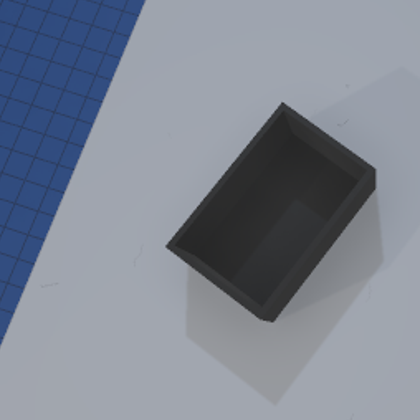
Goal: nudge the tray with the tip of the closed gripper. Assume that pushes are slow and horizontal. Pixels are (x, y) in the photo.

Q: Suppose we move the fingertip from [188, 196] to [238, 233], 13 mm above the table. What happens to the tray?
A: It slides, and turns counterclockwise by about 25° (seen from above).
